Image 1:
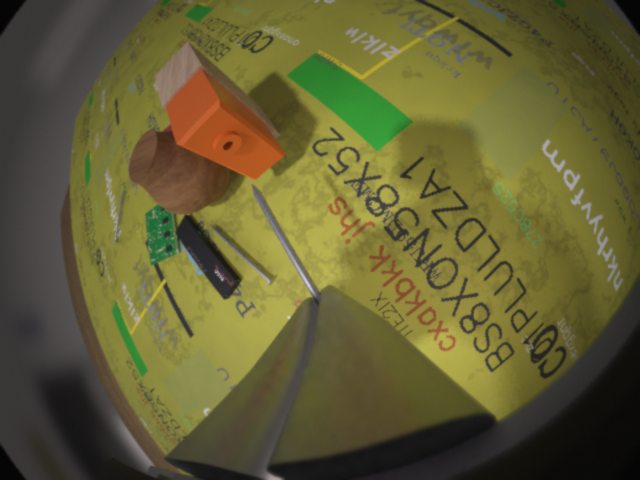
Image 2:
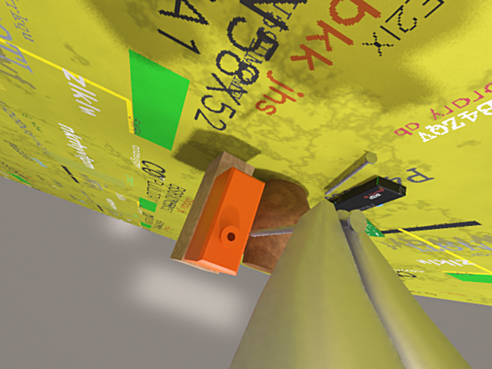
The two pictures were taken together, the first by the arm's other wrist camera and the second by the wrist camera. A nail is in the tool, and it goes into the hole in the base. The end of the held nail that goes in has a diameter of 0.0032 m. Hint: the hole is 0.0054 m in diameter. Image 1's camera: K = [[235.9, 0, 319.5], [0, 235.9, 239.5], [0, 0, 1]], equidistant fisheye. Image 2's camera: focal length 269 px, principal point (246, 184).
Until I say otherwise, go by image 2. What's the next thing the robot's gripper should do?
Move the nail 1 mm down in the image. Then slide it straight in.
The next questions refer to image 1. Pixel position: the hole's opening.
(228, 145)
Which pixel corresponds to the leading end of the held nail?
(252, 184)
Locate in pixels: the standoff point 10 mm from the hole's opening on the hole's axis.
(236, 160)
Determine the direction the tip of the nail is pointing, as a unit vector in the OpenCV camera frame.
[-0.52, -0.84, 0.17]
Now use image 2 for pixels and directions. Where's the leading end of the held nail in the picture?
(248, 233)
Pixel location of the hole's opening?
(231, 236)
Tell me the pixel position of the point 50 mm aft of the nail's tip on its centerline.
(313, 226)
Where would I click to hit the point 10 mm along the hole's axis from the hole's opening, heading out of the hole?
(238, 236)
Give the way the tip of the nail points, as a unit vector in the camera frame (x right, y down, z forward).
[-0.46, 0.21, 0.86]
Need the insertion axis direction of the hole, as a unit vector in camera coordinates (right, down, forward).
[-0.43, 0.20, 0.88]
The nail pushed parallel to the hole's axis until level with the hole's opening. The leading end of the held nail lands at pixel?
(230, 235)
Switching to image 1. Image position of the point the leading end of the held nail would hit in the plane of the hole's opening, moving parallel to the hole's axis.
(230, 144)
